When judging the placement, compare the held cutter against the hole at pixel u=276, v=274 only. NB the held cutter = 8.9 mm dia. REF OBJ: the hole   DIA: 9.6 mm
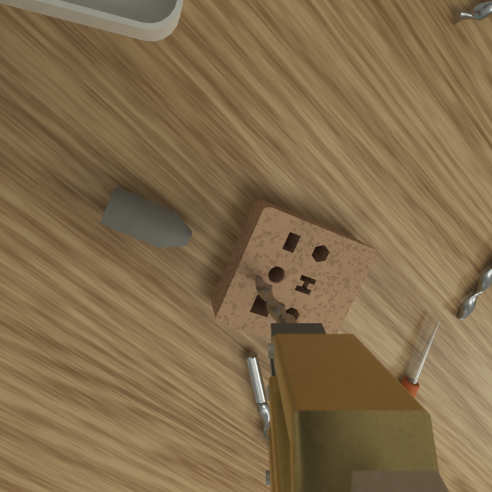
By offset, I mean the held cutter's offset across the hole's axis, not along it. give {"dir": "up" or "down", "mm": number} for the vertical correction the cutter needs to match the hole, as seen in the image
{"dir": "up", "mm": 3.1}
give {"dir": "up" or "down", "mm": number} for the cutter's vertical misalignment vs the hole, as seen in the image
{"dir": "down", "mm": 3.1}
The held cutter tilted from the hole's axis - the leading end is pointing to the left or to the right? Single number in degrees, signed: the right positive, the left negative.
-1.0
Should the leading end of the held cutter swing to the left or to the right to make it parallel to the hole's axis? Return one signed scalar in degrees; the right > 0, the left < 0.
1.0
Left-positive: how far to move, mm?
-9.6 mm
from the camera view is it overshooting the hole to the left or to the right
to the left
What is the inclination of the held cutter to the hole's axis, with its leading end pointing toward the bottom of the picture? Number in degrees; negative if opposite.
-2.1
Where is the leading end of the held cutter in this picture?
[260, 281]
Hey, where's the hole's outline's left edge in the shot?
[268, 275]
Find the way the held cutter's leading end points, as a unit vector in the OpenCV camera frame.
[-0.22, -0.32, 0.92]
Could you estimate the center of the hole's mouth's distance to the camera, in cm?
23.1 cm
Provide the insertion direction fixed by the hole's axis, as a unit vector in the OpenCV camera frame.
[-0.20, -0.29, 0.94]
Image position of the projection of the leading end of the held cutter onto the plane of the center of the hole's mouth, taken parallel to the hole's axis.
[260, 281]
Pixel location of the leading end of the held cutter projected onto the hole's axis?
[276, 275]
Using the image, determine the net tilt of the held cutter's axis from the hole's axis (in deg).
2.4°
